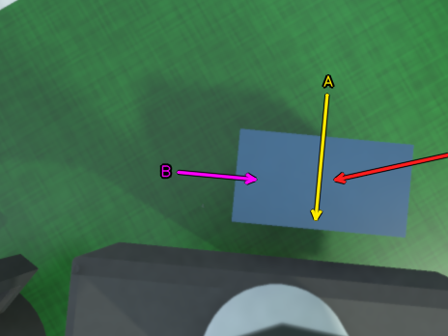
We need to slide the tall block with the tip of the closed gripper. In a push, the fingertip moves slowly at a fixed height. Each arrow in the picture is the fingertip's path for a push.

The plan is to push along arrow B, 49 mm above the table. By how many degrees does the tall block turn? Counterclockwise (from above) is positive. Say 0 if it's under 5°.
0
